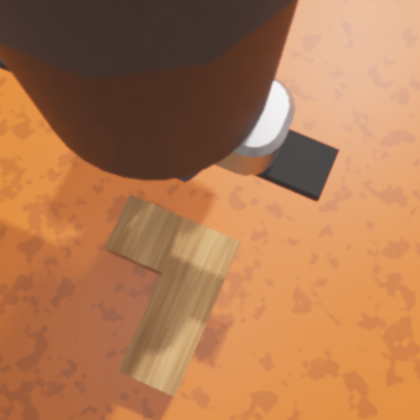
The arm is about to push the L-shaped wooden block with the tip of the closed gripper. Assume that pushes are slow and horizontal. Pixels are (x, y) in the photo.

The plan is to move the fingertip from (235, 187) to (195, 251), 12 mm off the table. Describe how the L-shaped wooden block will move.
It slides along with almost no turn.
